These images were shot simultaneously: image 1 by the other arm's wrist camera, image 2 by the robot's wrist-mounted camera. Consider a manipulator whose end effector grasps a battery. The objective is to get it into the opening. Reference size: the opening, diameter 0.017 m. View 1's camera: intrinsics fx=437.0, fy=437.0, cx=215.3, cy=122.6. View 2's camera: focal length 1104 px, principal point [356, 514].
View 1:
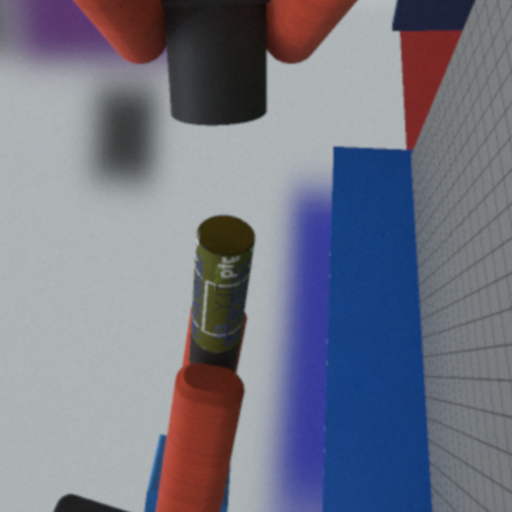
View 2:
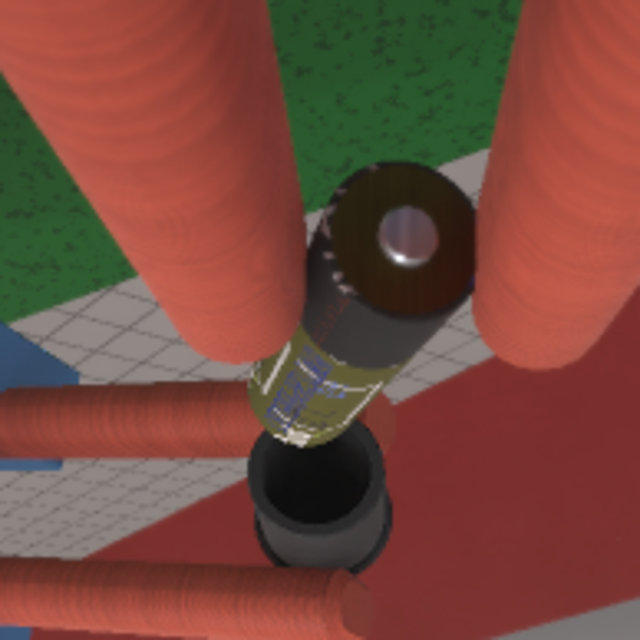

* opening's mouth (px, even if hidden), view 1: [218, 113]
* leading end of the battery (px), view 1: [226, 233]
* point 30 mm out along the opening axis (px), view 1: [223, 234]
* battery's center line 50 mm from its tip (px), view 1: [212, 359]
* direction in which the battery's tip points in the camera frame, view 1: [0.07, -0.87, -0.49]
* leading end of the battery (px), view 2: [303, 391]
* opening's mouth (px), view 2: [315, 470]
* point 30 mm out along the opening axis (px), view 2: [303, 395]
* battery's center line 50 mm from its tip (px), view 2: [406, 239]
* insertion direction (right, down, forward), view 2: [0.02, 0.28, 0.96]
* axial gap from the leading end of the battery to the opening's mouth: 29.7 mm
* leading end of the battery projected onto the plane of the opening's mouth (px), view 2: [315, 466]
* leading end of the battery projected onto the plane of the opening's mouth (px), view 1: [222, 113]

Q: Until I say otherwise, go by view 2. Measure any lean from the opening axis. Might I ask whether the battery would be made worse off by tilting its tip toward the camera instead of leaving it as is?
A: No

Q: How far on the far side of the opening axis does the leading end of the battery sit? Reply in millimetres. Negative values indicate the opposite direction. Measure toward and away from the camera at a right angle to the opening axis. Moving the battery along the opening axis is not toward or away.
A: 0.7

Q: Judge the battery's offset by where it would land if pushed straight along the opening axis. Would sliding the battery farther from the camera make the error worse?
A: Yes

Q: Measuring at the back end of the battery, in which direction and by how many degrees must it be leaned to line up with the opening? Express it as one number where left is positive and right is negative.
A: +12°

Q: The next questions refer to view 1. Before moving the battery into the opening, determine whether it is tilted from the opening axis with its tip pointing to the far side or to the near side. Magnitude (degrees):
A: near side, 14°

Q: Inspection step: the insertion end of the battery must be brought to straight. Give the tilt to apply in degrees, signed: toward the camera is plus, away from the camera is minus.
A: -14°
